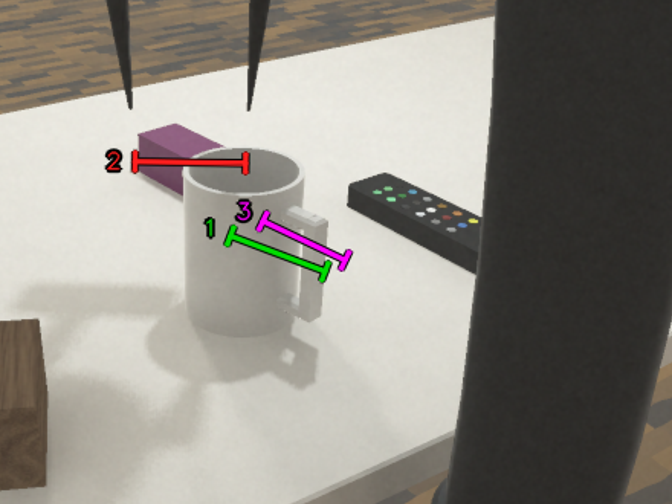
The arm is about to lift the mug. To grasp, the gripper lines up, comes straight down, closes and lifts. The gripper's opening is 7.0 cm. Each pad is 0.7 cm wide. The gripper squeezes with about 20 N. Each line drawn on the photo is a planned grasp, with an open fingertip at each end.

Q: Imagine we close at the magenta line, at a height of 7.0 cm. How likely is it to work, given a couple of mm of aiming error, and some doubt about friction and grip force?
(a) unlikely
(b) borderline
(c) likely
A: c
